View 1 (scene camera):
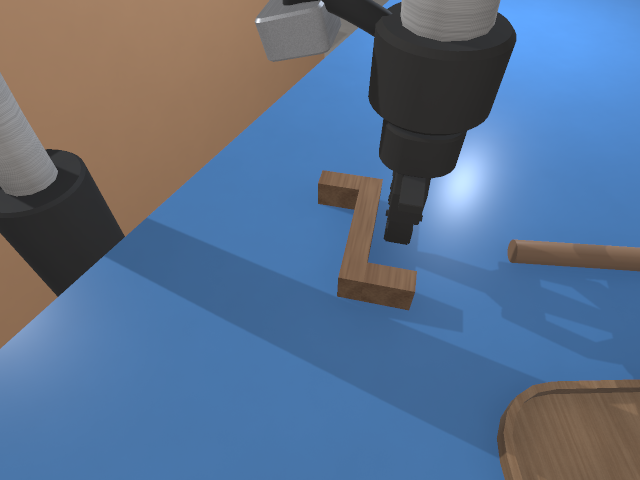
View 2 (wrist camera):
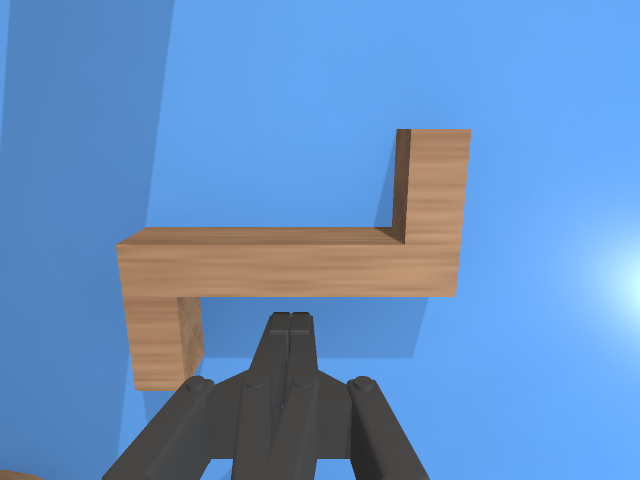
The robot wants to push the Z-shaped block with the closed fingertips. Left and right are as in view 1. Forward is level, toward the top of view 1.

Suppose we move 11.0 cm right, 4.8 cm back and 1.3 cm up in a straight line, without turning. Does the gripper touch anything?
No.
